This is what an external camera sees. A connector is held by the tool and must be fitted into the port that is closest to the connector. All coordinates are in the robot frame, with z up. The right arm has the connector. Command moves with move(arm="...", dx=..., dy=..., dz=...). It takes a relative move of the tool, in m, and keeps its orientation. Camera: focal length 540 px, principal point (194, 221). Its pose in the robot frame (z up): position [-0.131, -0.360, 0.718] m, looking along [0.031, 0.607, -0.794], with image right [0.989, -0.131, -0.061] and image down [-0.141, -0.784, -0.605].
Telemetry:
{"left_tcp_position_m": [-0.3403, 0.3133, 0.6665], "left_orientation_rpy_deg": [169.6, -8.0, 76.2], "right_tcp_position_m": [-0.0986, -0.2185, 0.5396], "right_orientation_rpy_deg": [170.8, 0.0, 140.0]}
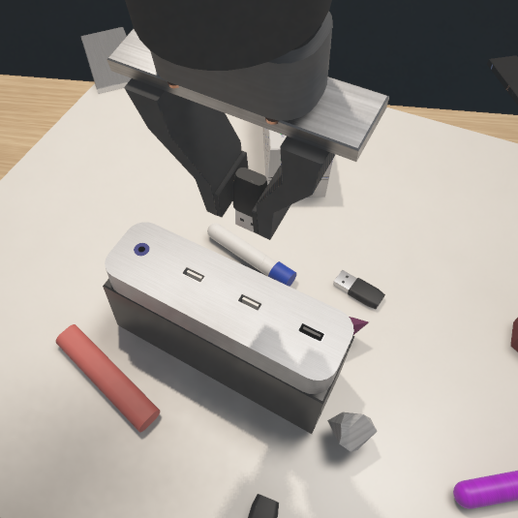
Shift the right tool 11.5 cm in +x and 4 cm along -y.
move(arm="right", dx=0.1150, dy=-0.0400, dz=0.0000)
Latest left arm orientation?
[169.6, -8.0, 76.2]
